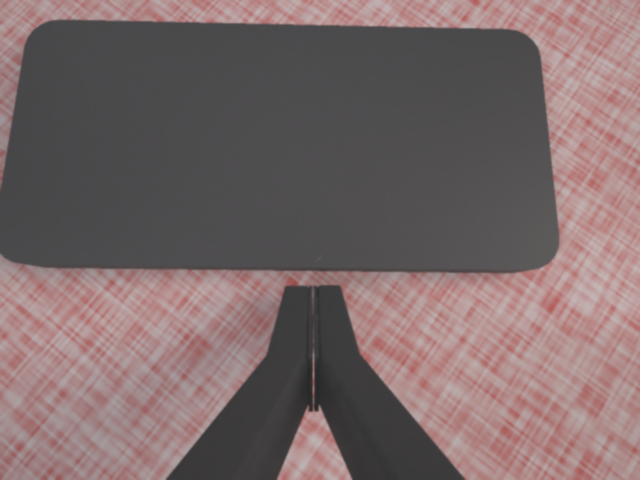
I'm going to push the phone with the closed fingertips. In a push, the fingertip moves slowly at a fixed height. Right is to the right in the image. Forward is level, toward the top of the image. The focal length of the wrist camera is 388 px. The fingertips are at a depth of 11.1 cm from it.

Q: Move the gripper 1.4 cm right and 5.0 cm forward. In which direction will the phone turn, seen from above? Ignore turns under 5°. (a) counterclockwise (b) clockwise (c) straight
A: a

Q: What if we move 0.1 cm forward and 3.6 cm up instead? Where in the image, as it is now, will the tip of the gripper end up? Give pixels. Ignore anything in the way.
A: (313, 302)

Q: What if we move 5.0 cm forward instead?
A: (313, 145)
